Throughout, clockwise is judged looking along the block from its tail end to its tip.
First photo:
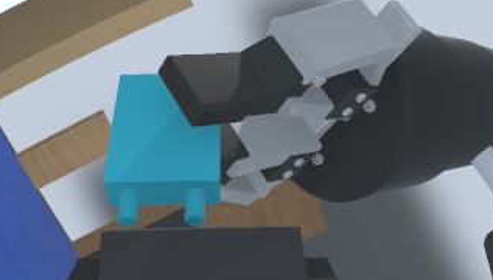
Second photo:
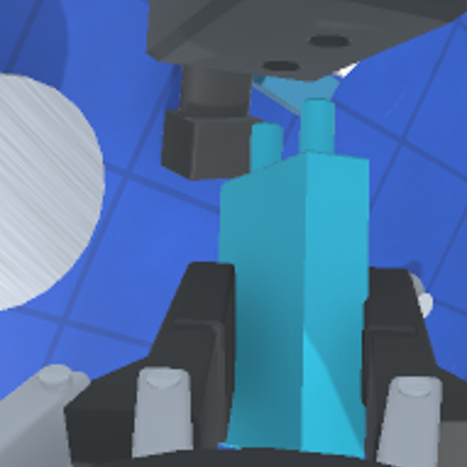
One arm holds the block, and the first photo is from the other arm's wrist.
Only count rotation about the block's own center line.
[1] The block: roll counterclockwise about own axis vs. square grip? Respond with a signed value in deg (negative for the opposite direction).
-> -29
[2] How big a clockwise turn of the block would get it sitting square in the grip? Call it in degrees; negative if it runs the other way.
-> -29
